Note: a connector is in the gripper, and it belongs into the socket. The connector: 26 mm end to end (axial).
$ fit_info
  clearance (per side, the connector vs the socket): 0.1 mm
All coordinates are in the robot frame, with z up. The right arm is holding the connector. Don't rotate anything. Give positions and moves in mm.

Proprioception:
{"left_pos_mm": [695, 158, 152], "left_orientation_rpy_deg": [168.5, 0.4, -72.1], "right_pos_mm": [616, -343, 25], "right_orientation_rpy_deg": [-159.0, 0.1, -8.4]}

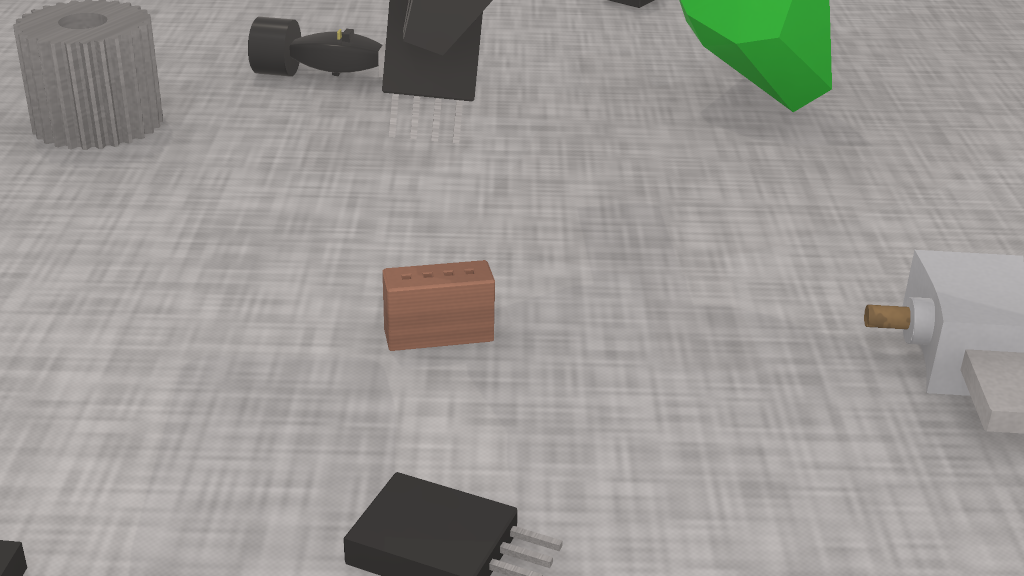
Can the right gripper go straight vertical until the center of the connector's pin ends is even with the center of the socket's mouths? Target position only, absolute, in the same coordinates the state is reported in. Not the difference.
[616, -343, 6]
